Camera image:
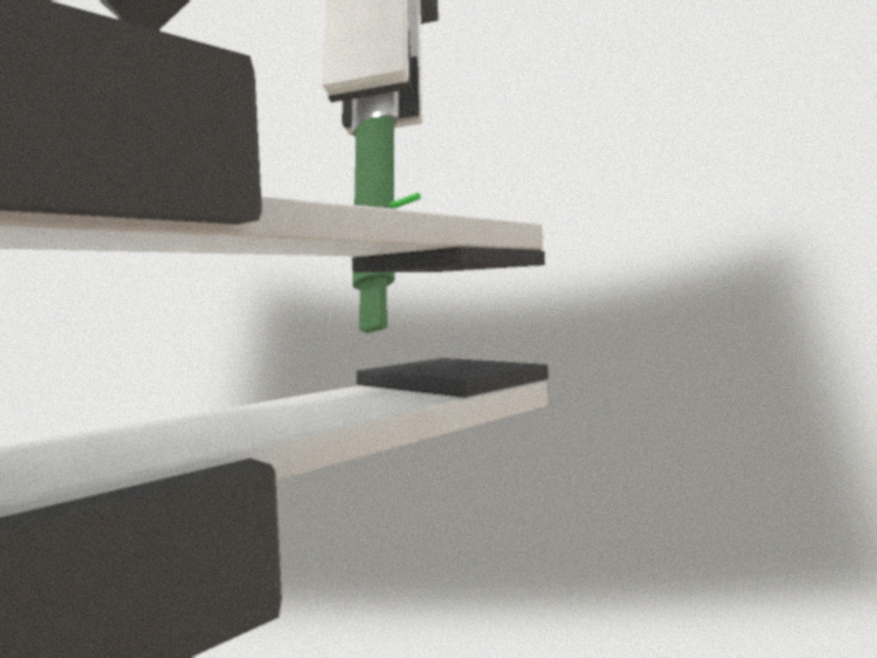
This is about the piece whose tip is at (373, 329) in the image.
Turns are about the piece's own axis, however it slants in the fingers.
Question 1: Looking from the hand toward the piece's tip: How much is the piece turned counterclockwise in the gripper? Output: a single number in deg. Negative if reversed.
-20
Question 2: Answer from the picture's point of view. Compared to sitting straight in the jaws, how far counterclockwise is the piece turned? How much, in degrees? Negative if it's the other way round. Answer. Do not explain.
20
